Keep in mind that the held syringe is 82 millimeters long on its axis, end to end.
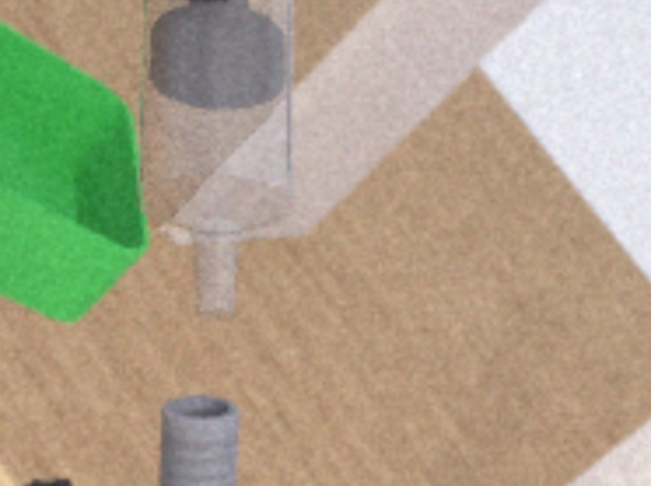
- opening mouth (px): [201, 407]
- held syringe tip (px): [214, 315]
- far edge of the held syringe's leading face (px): [214, 321]
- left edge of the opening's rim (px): [172, 406]
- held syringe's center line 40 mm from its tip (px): [218, 21]
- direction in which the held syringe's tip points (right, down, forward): [0.04, 0.96, -0.28]
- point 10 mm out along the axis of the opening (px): [204, 329]
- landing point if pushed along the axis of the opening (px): [210, 404]
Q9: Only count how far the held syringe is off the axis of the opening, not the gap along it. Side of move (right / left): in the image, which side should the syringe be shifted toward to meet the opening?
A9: Left
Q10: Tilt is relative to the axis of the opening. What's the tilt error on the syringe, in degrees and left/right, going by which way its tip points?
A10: 2° right
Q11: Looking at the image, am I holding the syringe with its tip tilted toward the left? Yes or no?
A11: No
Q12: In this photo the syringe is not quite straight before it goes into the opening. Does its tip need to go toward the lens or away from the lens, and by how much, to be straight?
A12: Away from the lens, 34°
